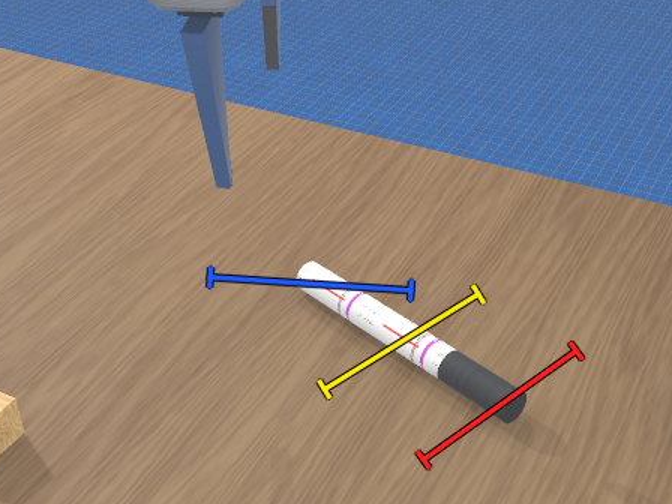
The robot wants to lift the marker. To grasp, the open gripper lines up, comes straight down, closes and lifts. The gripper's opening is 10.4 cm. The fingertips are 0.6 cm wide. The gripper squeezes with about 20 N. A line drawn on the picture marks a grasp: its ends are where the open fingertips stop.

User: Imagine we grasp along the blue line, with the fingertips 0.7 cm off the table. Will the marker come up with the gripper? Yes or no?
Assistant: No
